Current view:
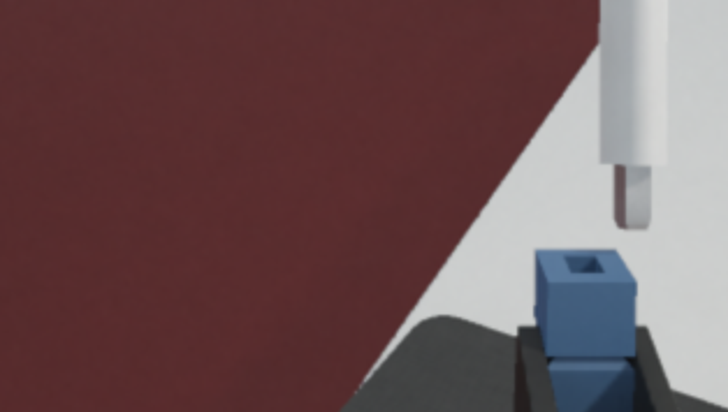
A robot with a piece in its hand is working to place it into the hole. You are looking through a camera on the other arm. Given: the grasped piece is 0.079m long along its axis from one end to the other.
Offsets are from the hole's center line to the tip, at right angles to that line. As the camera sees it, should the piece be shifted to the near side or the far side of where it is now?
the near side
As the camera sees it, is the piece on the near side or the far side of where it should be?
the far side
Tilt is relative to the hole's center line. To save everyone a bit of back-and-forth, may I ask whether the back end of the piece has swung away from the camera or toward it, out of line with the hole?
Away
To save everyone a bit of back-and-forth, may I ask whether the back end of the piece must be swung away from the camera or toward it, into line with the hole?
Toward
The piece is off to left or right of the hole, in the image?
Right
